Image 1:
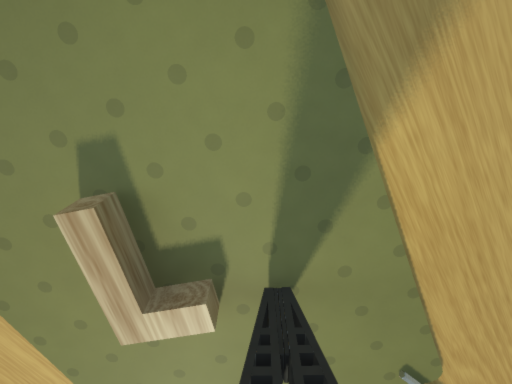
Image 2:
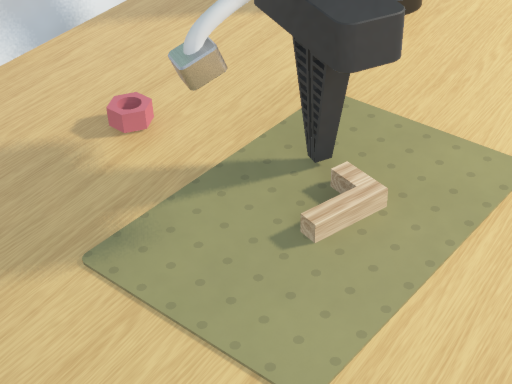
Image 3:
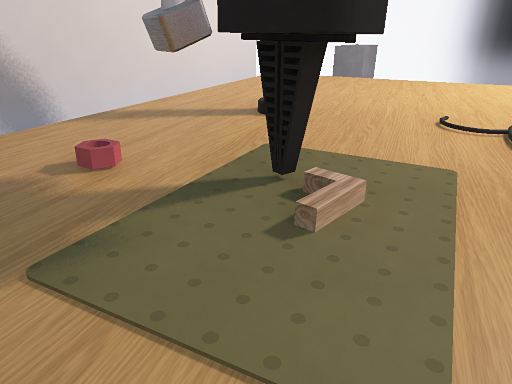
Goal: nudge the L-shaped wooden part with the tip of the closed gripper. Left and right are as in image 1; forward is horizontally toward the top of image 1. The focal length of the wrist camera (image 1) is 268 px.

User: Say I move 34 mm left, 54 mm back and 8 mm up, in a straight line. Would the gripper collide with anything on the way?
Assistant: No

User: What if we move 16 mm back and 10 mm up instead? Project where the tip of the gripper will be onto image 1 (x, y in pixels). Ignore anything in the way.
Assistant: (277, 339)

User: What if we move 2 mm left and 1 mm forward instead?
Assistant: (272, 298)

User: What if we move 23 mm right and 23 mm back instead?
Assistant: (316, 332)

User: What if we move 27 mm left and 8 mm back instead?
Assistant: (227, 312)
